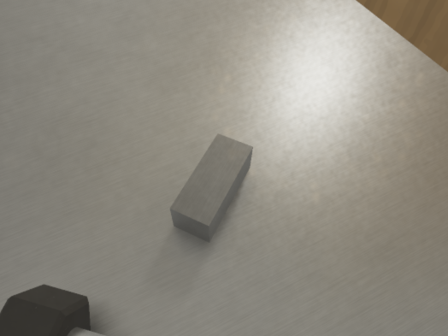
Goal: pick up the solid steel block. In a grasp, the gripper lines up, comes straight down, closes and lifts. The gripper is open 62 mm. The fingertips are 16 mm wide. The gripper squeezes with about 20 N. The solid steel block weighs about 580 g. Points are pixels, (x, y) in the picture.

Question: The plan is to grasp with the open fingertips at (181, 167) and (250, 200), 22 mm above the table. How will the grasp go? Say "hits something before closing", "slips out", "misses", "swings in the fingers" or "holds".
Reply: holds
